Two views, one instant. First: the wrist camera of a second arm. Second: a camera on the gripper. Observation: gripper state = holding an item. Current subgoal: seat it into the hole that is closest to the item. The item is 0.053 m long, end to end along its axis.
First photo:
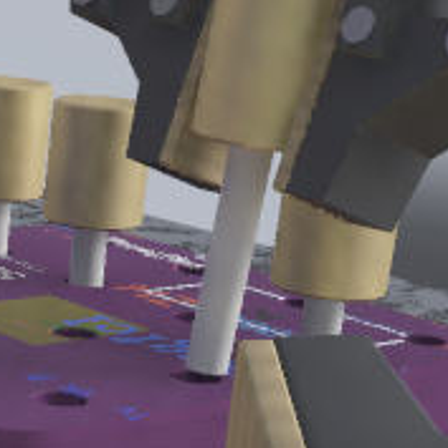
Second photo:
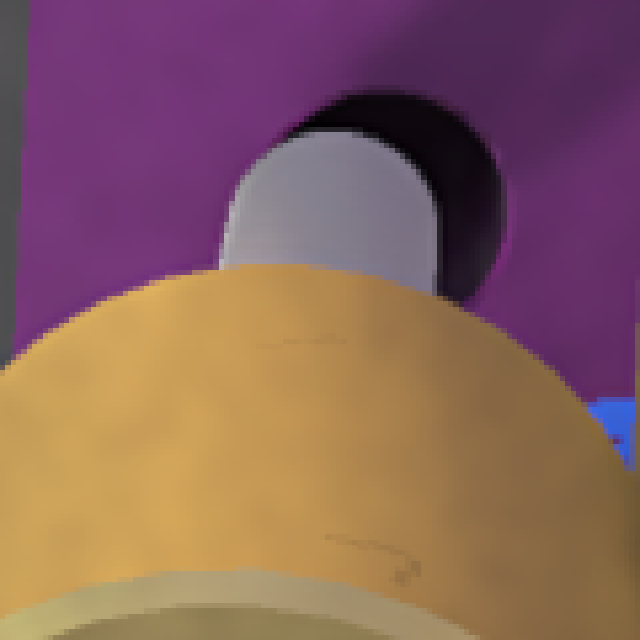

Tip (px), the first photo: x=206, y=368
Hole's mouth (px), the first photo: x=196, y=376
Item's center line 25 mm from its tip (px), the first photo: x=242, y=195
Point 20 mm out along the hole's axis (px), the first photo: x=214, y=238
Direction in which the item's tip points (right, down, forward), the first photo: [-0.13, 0.92, 0.37]
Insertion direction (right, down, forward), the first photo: [-0.07, 0.93, 0.36]
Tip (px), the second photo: x=332, y=233
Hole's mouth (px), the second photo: x=382, y=216
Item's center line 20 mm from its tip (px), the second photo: x=303, y=453
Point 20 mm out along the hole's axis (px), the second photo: x=404, y=399
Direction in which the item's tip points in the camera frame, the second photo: [0.07, -0.38, 0.92]
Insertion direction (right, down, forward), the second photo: [0.02, -0.34, 0.94]
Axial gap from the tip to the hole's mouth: 2 mm
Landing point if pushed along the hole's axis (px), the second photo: x=331, y=220
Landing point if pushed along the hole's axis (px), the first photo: x=204, y=378
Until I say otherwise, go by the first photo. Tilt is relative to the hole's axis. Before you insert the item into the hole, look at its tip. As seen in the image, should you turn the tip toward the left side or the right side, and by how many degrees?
The right side, 3.9 degrees
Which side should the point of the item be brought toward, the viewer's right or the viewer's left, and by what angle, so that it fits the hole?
The viewer's right, 3.9°
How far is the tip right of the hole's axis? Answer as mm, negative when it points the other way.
1
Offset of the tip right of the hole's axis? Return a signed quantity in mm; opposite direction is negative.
1
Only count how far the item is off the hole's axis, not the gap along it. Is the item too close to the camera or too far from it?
Too close
